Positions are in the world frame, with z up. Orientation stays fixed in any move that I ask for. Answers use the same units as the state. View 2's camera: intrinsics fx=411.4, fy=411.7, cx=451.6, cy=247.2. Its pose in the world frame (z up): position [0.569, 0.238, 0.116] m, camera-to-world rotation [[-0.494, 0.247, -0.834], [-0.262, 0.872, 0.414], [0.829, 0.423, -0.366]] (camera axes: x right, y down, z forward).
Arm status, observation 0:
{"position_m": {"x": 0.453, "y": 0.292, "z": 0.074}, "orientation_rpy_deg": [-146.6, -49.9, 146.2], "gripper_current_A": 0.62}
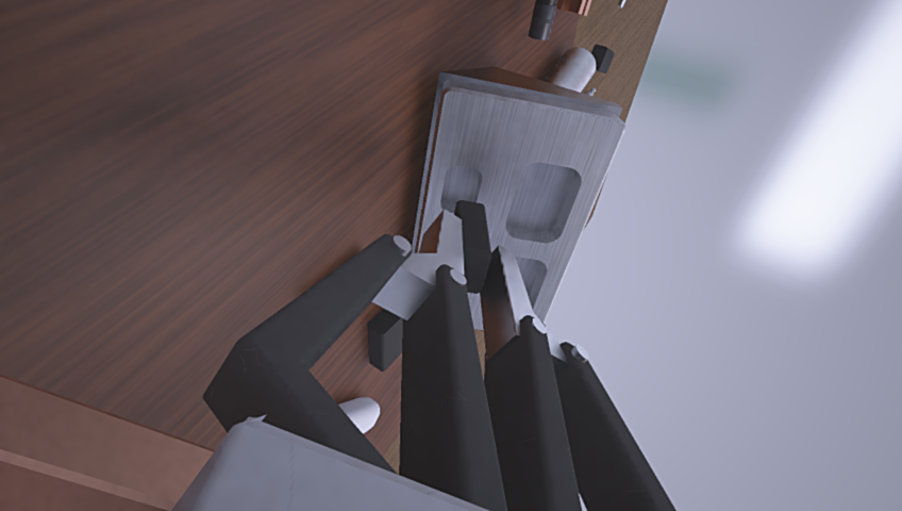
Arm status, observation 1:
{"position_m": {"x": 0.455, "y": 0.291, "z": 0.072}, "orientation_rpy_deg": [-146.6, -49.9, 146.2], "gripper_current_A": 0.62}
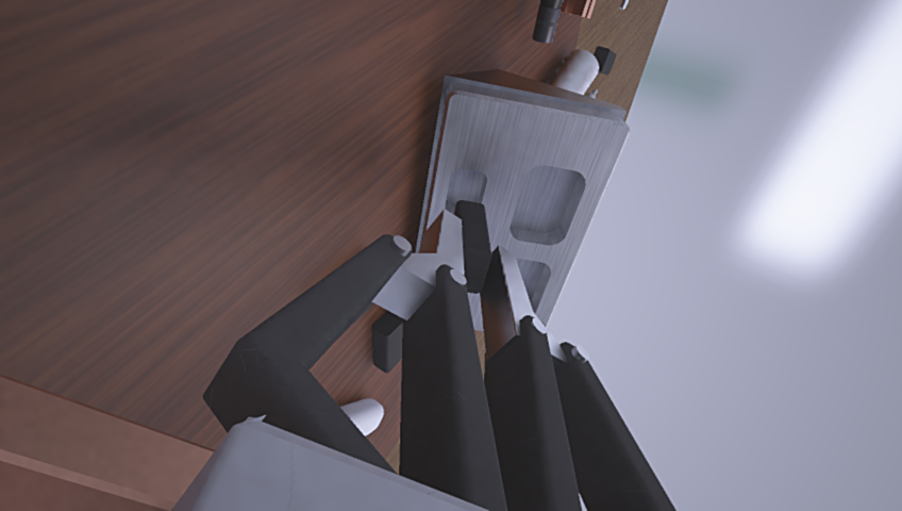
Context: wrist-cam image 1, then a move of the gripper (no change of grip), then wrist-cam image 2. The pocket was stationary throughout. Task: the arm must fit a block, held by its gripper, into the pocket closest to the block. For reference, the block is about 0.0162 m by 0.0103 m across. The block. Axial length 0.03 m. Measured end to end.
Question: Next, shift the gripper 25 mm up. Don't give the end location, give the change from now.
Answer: {"x": 0.000, "y": 0.000, "z": 0.025}
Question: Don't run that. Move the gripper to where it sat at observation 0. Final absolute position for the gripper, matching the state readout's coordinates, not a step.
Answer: {"x": 0.453, "y": 0.292, "z": 0.074}
